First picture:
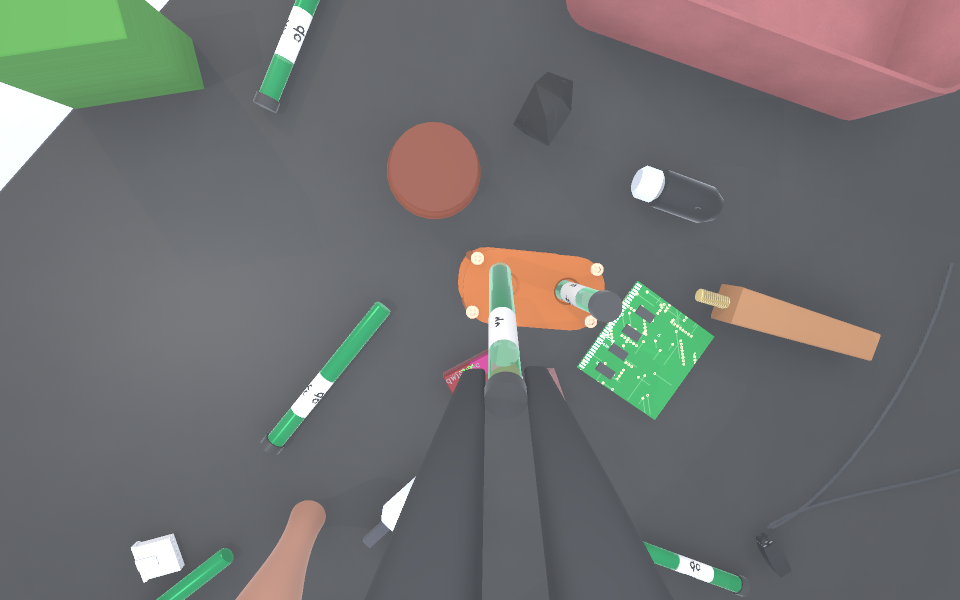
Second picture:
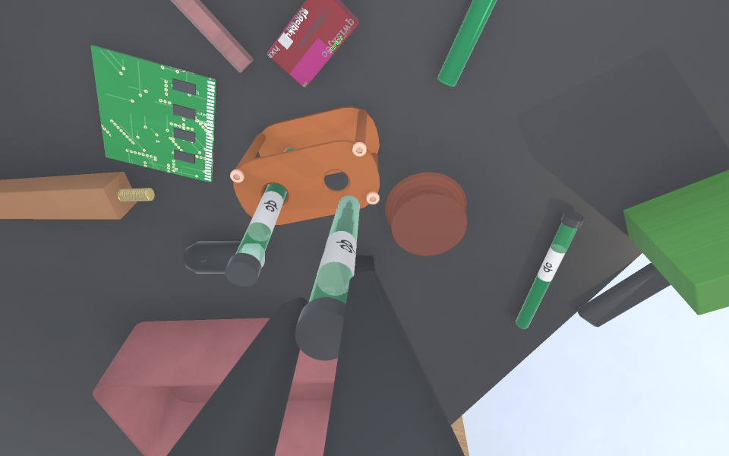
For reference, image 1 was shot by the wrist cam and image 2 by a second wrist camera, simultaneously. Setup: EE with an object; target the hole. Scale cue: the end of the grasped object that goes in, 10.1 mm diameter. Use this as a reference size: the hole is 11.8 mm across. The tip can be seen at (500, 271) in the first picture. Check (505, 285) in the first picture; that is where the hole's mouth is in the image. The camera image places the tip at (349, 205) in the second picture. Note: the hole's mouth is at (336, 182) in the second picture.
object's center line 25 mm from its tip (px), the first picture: (500, 292)
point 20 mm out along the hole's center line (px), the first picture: (512, 290)
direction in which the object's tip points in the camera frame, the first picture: [0.01, -0.39, 0.92]
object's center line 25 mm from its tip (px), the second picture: (346, 221)
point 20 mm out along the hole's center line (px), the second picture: (332, 204)
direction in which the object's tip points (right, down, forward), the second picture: [0.00, -0.32, 0.95]
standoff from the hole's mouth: 11.8 mm
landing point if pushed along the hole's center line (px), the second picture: (350, 192)
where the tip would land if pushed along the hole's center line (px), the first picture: (496, 270)
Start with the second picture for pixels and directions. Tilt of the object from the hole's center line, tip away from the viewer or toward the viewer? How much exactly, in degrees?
17° away
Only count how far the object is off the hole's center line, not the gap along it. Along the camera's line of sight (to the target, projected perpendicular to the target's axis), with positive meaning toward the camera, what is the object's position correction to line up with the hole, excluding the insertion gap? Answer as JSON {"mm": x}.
{"mm": 4.7}
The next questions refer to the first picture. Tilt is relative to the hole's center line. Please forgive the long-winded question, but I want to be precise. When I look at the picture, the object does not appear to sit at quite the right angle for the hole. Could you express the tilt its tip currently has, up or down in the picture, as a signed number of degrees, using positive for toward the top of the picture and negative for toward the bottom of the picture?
+16°
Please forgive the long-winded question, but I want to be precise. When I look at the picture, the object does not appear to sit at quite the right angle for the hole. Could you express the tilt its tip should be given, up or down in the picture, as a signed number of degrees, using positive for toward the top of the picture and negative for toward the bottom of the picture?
-16°
